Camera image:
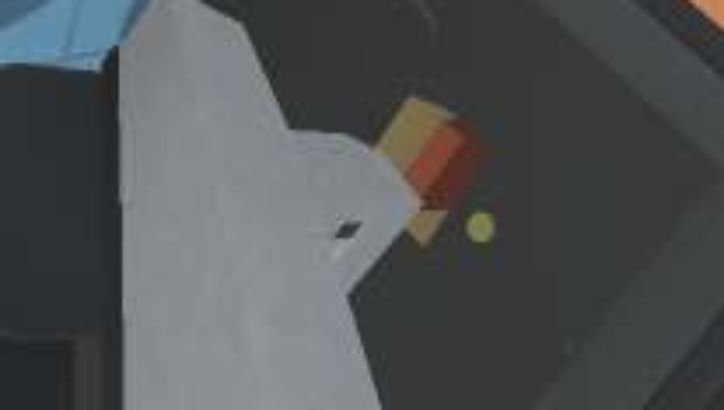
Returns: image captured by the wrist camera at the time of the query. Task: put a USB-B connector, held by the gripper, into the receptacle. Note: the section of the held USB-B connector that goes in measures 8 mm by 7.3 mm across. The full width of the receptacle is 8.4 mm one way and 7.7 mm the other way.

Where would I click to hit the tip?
x=354, y=207
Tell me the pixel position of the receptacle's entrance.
x=421, y=163
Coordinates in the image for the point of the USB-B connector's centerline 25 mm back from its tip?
x=54, y=202
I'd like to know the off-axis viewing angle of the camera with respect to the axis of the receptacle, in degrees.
34 degrees
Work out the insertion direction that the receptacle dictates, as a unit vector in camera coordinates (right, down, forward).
[0.73, 0.11, 0.68]
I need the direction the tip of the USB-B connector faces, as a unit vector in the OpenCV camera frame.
[0.73, 0.11, 0.68]
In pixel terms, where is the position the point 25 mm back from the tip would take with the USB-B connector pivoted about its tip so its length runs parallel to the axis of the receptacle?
x=54, y=202
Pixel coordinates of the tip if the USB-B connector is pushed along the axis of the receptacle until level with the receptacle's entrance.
x=458, y=208
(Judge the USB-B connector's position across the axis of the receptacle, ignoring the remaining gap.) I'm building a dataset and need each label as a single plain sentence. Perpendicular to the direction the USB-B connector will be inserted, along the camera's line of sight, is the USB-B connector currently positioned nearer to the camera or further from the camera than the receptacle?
It is positioned nearer to the camera.
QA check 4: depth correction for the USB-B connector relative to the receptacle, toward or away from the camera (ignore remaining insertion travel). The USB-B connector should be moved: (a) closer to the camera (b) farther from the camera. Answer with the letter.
b
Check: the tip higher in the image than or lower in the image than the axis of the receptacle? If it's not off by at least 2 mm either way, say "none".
Lower
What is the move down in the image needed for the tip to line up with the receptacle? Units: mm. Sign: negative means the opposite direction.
-3
